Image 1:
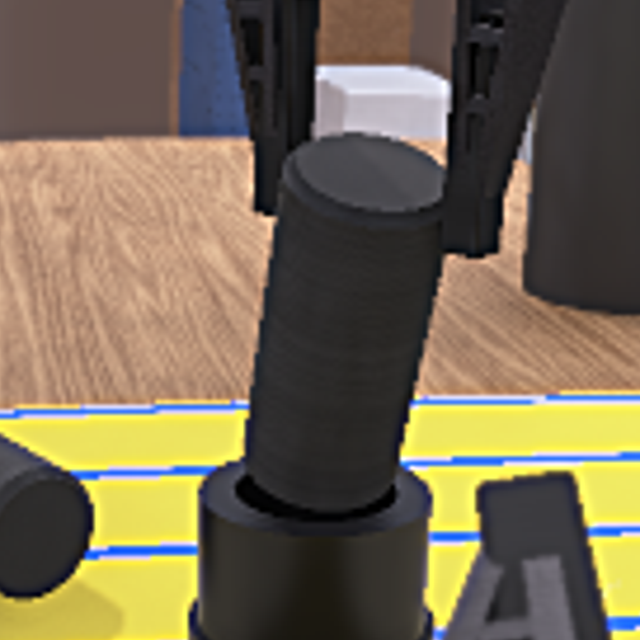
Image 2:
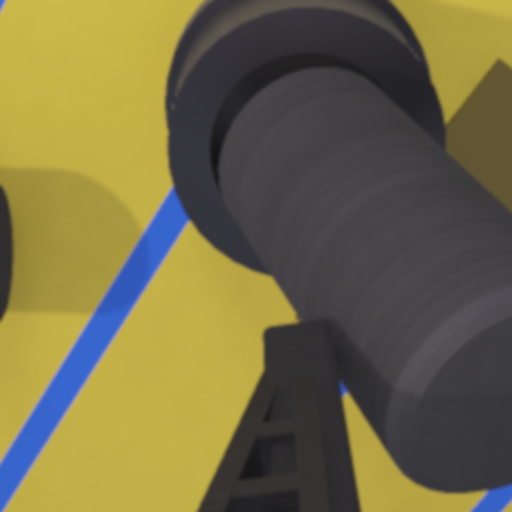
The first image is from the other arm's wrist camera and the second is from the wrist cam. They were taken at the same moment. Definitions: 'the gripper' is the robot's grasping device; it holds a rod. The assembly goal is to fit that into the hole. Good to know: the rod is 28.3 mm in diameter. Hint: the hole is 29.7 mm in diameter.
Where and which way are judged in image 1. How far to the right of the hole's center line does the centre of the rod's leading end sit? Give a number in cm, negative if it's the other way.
0.03
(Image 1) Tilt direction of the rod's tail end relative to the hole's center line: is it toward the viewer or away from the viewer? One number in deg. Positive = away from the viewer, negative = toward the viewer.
-19
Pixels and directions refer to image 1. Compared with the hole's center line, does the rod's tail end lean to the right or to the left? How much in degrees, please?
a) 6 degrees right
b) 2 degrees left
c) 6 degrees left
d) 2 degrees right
a
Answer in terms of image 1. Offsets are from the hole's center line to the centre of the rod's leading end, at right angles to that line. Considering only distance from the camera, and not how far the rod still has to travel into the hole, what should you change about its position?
Move it closer to the camera
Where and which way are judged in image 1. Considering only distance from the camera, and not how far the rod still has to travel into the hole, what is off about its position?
It is too far from the camera
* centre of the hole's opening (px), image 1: (315, 490)
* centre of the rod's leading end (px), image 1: (318, 466)
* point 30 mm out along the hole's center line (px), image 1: (322, 330)
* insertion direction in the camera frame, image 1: [-0.07, 0.91, 0.40]
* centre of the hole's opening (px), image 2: (307, 152)
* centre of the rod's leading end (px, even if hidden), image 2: (305, 155)
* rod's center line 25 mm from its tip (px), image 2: (374, 236)
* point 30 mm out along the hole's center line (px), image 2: (319, 220)
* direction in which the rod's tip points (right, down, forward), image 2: [-0.35, -0.57, 0.74]
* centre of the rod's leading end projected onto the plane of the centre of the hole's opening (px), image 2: (304, 146)
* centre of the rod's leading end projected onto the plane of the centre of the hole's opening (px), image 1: (317, 488)
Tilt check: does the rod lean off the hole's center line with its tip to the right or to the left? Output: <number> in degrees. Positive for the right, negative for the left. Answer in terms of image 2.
-16
